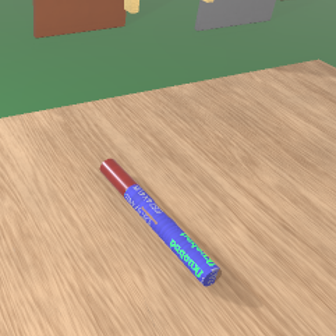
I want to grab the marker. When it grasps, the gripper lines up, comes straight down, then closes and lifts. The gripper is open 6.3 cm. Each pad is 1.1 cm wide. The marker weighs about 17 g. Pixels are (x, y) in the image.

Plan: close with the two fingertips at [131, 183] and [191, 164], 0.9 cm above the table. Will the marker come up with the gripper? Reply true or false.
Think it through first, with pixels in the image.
Way in: a finger hits the marker at [123, 175].
Answer: false
